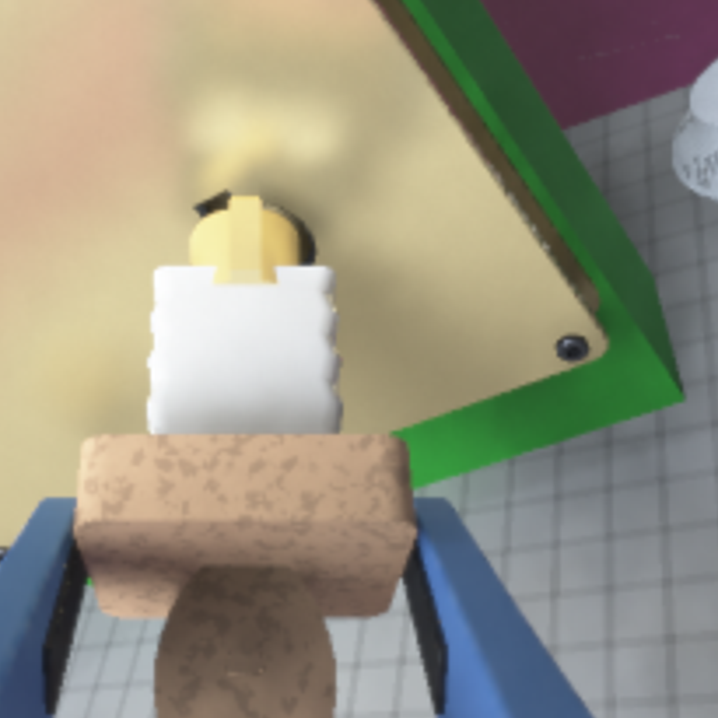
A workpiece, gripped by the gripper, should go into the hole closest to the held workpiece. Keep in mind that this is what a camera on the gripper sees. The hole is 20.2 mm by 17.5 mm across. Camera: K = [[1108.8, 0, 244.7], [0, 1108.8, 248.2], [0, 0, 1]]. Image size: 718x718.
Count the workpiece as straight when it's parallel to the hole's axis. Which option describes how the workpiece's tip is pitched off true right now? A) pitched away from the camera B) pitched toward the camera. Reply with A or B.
B
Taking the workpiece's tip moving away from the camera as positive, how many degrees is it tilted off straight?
-13°
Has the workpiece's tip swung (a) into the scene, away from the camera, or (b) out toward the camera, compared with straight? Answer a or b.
b
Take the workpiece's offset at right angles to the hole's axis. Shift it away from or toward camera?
Away
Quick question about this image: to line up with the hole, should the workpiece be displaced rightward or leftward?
It should be displaced rightward.
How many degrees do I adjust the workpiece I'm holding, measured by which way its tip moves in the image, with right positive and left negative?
6°
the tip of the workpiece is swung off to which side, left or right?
left
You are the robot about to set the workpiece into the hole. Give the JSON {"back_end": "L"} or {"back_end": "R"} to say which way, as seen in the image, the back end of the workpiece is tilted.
{"back_end": "R"}
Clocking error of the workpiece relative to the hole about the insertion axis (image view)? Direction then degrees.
CW 36 deg
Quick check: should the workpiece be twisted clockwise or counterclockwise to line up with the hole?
counterclockwise
